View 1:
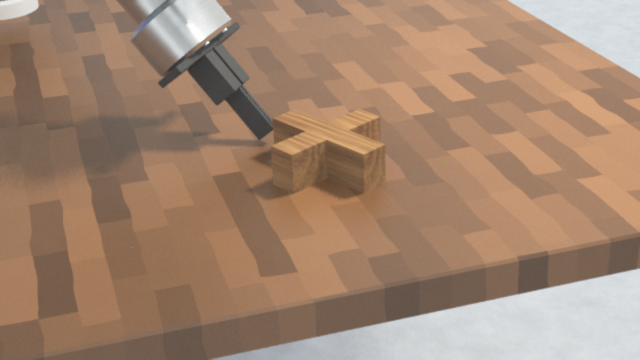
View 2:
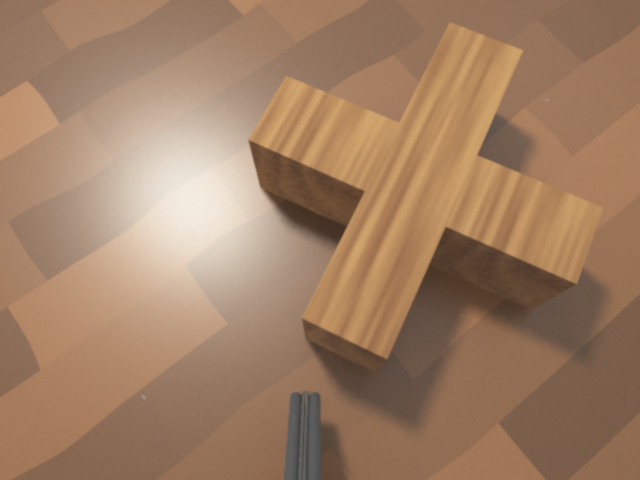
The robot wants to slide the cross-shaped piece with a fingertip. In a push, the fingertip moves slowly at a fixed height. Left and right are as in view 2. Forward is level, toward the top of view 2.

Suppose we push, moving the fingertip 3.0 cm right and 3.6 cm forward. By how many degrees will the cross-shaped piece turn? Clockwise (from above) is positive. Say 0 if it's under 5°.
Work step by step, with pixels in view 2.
The push goes from [305, 419] to [406, 292].
In view 2, it goes mostly up.
The center of mass is at [412, 196]. Projected to the push's height, it's at [408, 206].
The push's line passes right of the center of mass.
Pushing up, right of the center of mass, turns it counterclockwise.
Answer: -11
